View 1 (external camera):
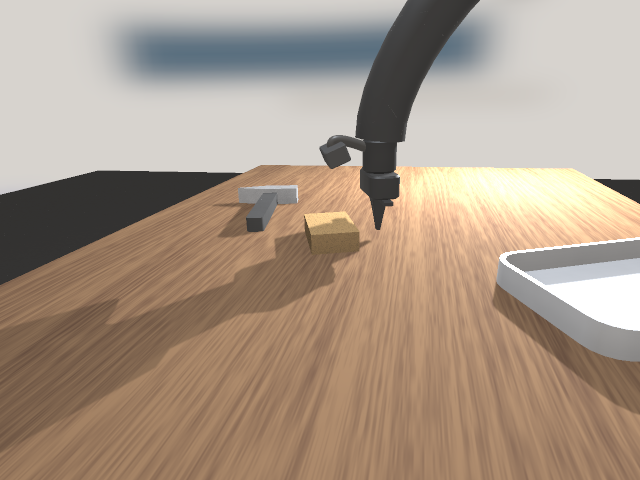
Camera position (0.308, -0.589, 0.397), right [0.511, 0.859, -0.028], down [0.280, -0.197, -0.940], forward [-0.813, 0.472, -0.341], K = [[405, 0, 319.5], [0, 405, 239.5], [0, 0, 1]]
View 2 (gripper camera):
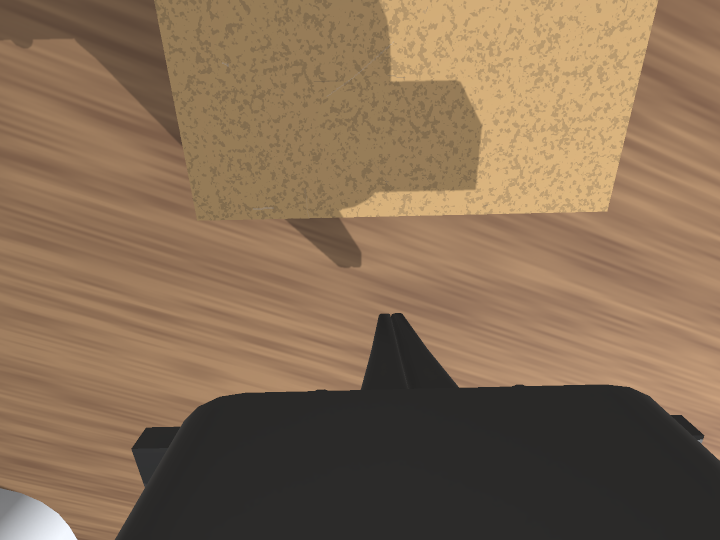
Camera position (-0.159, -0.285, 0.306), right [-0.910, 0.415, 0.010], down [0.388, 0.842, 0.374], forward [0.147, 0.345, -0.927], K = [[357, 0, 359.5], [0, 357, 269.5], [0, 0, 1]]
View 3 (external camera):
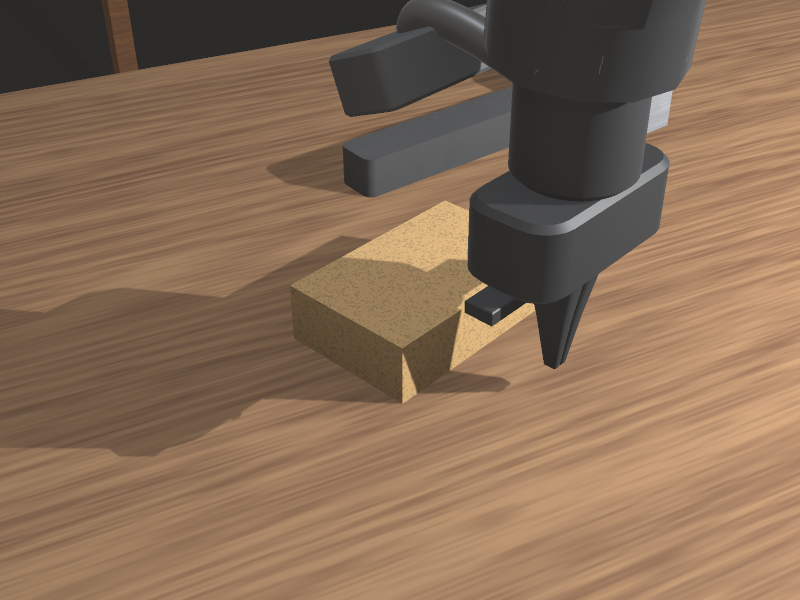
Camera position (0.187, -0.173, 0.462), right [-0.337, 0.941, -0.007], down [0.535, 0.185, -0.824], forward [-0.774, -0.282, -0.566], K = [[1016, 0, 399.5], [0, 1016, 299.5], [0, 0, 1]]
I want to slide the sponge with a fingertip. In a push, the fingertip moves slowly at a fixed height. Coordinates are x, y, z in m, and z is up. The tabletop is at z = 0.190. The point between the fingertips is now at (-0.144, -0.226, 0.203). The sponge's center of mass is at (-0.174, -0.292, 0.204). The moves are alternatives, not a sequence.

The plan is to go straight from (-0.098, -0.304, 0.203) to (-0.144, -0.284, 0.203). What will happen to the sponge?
It slides, and turns counterclockwise by about 10° (seen from above).

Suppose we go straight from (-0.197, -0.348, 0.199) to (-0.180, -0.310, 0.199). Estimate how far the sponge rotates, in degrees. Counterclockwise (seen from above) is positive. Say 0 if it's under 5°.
0

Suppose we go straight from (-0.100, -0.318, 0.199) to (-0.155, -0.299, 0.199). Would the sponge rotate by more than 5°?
No

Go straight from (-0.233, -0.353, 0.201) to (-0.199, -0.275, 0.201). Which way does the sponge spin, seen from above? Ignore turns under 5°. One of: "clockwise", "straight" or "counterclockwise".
clockwise

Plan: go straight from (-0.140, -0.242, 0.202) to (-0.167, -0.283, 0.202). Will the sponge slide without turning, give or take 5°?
Yes.

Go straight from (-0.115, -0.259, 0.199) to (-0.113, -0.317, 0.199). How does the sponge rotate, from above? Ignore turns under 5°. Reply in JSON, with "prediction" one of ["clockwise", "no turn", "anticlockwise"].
{"prediction": "clockwise"}

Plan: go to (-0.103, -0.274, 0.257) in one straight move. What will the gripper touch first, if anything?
Nothing

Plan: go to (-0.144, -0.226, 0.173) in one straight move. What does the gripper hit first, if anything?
The table

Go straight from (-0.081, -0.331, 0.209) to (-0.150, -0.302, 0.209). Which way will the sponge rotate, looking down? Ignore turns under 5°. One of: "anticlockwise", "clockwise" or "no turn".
no turn

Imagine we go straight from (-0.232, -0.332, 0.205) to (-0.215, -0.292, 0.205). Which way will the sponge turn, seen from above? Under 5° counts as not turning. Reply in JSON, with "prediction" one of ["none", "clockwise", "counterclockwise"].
{"prediction": "clockwise"}

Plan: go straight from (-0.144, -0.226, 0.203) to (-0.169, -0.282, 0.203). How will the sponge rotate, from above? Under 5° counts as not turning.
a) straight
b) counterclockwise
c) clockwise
a

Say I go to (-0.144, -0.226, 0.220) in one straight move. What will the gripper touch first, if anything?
Nothing

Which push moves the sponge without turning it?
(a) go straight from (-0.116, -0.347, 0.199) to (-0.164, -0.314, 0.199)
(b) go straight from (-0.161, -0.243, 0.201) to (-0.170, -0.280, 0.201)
(b)

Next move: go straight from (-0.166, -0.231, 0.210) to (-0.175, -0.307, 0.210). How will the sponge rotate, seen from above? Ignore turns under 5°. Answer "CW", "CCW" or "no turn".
no turn
